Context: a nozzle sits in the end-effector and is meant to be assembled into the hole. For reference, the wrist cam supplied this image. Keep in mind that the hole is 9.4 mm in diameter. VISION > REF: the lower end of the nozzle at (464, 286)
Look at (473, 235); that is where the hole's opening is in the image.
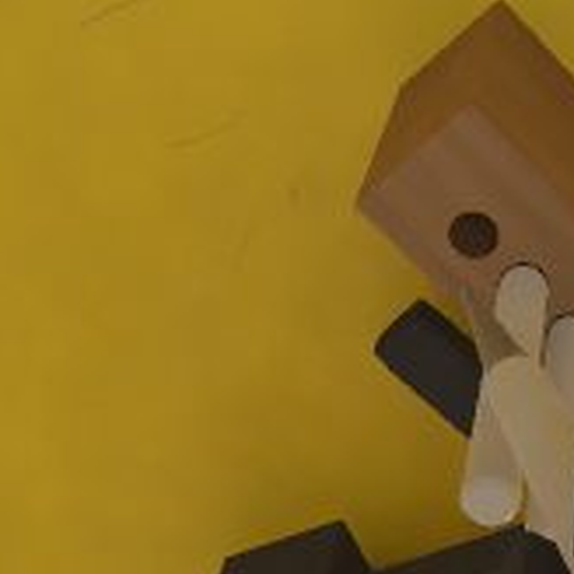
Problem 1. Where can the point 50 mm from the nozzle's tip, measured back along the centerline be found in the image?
(510, 374)
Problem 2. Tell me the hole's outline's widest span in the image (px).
51 px
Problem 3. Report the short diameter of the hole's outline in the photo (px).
46 px
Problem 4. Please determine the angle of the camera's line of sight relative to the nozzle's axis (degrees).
17°
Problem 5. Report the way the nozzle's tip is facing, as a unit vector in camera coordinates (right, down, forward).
[-0.23, -0.34, 0.91]
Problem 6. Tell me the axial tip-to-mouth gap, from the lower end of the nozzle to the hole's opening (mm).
22.1 mm
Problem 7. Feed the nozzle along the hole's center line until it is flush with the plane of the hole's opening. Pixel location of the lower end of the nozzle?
(475, 234)
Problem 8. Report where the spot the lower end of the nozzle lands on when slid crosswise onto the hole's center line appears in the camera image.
(462, 286)
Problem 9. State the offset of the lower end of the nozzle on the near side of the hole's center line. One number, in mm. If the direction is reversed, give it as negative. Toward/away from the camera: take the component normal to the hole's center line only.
0.2
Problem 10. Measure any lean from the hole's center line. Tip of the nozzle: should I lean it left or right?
Right.
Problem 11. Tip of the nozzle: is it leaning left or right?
Left.
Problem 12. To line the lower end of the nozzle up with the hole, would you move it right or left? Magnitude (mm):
left, 0.3 mm
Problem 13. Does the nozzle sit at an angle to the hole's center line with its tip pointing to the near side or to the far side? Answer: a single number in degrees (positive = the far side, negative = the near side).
13
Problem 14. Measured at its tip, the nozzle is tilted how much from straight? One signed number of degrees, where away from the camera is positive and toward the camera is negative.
+13°
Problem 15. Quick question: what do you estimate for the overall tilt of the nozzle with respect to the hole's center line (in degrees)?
17°
